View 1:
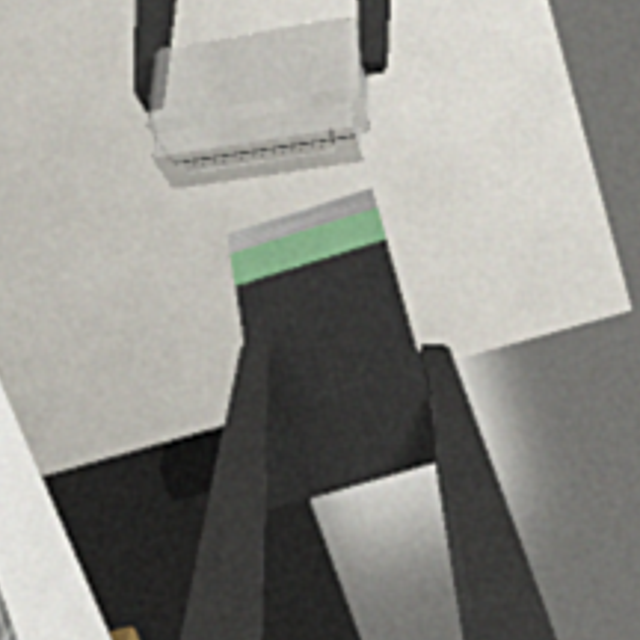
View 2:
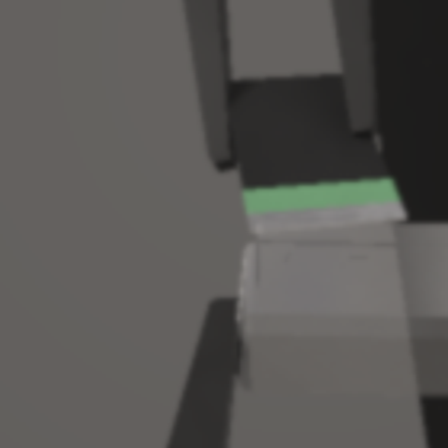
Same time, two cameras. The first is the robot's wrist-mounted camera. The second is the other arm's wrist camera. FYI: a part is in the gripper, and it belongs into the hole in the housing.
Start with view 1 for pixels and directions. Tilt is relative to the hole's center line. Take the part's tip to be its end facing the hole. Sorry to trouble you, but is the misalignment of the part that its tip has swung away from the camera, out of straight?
Yes
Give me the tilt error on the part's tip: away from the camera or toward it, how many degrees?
Away from the camera, 6°
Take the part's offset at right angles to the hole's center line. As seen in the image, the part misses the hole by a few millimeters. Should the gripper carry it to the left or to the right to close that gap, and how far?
To the left, 7 mm
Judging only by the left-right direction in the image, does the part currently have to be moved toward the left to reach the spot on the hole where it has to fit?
Yes
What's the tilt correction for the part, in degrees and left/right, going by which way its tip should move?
9° right
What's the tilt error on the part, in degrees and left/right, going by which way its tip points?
9° left
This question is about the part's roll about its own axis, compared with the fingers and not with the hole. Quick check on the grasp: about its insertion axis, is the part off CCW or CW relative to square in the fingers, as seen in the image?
CCW
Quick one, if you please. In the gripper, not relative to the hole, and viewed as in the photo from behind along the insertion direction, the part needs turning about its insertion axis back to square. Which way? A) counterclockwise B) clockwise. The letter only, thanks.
B
